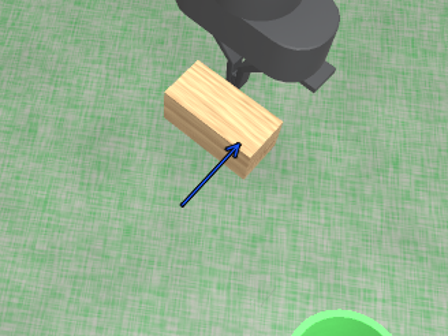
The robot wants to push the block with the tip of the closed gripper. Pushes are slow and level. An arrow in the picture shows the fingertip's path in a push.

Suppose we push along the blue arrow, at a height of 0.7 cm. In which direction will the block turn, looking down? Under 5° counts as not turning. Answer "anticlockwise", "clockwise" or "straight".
anticlockwise
